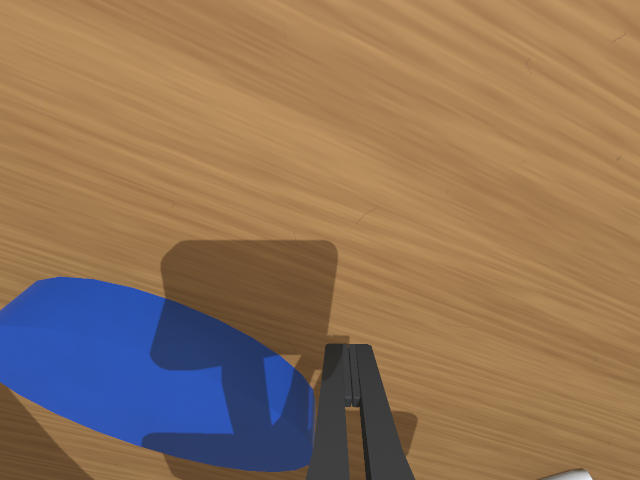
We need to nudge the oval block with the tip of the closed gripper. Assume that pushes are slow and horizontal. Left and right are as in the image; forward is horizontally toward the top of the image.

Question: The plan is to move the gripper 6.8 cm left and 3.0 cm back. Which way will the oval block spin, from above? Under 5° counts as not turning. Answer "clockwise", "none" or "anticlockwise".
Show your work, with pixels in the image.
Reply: The push goes from [347, 347] to [172, 398].
In the image, it goes mostly left.
The center of mass is at [176, 383]. Projected to the push's height, it's at [168, 400].
The push's line passes through the center of mass.
Pushing left, through the center of mass, slides it with almost no turn.
Answer: none
